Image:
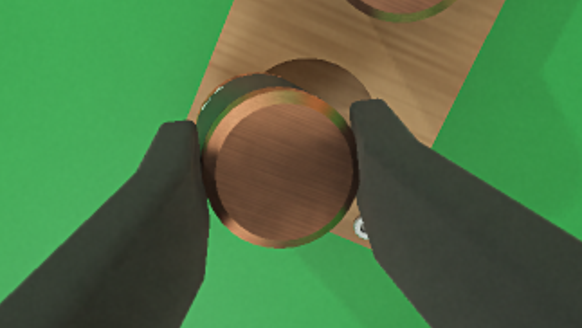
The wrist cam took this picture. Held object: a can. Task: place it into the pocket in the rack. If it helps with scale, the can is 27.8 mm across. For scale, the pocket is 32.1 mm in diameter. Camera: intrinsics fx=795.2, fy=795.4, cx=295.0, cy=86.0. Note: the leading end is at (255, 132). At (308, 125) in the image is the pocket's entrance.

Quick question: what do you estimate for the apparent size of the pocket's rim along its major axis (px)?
139 px
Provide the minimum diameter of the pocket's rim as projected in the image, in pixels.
131 px
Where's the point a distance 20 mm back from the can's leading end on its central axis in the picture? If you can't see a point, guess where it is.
(266, 147)
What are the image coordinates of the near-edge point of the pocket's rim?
(328, 61)
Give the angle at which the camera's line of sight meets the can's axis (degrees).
11°
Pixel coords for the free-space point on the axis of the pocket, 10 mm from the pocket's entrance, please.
(305, 140)
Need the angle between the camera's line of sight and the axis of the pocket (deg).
19°
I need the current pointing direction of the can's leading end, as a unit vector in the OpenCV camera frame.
[-0.16, -0.09, 0.98]
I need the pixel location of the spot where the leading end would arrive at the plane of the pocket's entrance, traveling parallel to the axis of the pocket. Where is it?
(257, 127)
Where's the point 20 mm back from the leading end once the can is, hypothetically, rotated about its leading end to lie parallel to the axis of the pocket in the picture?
(242, 164)
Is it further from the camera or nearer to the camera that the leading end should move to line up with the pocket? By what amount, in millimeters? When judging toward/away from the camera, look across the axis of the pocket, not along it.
nearer, 4 mm
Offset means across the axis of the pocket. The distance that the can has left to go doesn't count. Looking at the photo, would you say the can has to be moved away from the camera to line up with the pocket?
No
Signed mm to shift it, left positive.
-11 mm
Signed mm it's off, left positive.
11 mm
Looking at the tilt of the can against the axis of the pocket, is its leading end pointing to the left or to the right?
left
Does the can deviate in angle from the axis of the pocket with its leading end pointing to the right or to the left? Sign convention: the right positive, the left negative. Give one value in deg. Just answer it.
-10
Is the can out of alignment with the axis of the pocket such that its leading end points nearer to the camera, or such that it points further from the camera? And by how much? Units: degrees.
further, 14°
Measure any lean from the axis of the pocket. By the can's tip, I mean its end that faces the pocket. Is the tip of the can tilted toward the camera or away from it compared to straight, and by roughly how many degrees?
Away from the camera, 14°
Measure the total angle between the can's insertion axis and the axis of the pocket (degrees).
17°
